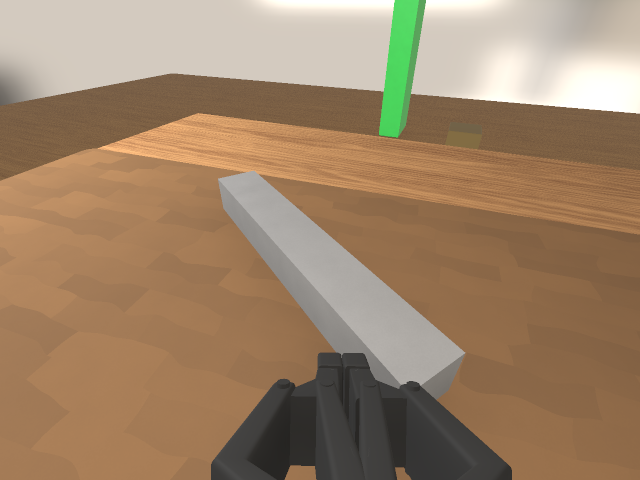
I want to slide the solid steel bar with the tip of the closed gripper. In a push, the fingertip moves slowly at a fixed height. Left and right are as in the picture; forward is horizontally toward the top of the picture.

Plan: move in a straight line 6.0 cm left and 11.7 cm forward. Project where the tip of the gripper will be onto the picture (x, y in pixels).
(253, 234)

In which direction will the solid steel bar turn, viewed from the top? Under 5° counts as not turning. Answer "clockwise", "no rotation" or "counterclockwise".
no rotation

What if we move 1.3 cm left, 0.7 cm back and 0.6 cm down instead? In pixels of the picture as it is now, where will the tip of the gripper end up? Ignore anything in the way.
(312, 403)

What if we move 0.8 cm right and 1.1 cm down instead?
(357, 393)

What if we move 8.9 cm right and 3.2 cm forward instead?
(503, 326)

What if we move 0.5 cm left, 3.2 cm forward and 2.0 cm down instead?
(327, 347)

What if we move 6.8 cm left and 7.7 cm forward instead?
(230, 269)
